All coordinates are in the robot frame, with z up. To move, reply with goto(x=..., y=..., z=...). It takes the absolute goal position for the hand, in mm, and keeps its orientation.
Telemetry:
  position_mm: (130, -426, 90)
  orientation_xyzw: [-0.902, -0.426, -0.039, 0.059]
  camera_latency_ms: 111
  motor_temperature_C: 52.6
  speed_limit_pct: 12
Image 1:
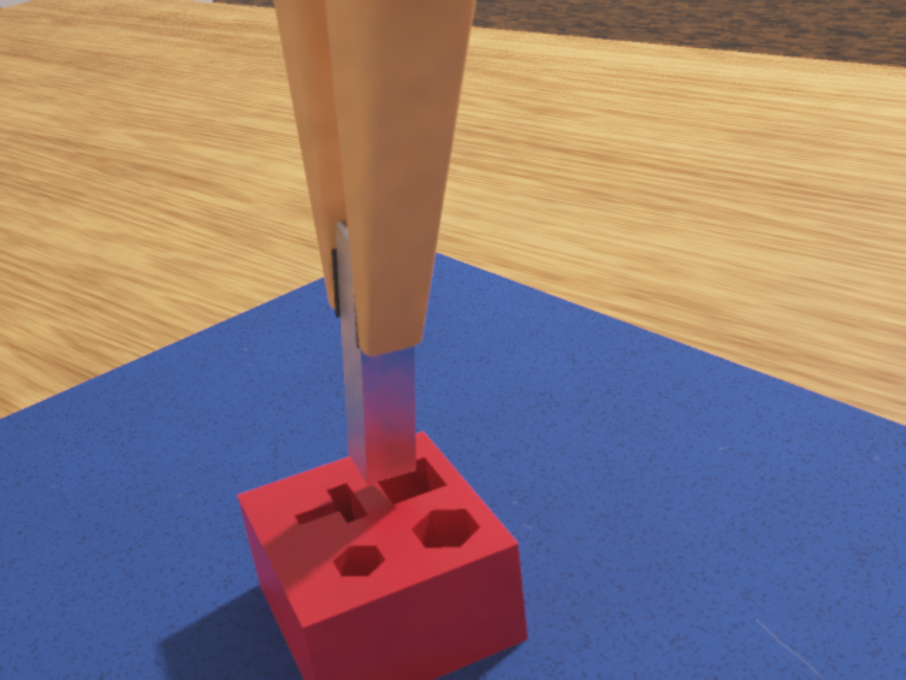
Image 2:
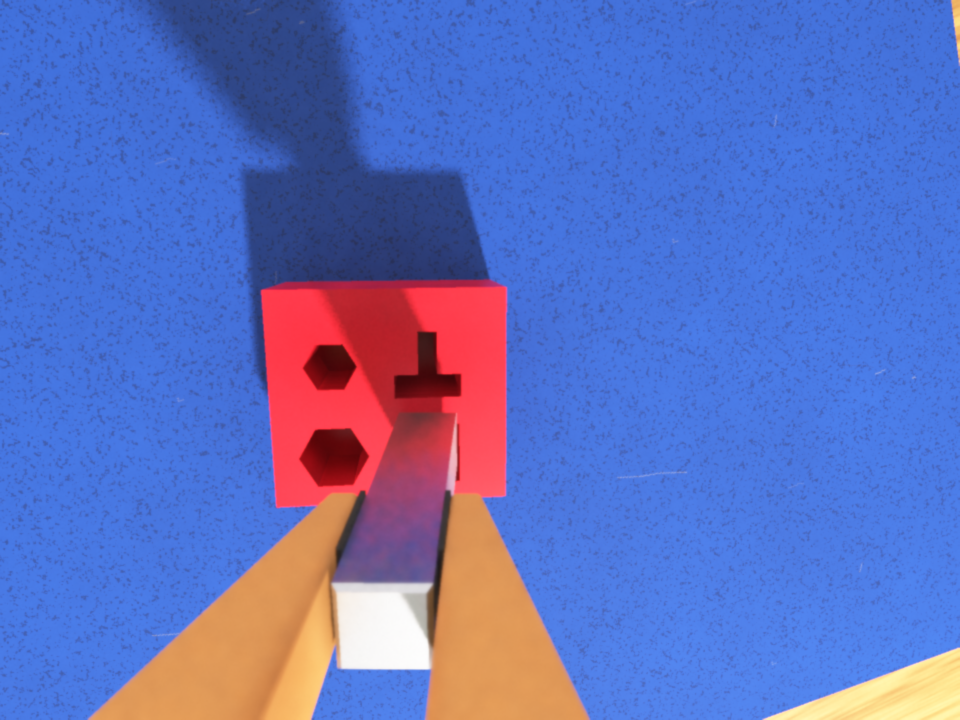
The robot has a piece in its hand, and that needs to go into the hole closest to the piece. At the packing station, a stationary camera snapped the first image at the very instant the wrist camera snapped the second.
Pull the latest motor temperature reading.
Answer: 52.6 C

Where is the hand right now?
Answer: (130, -426, 90)
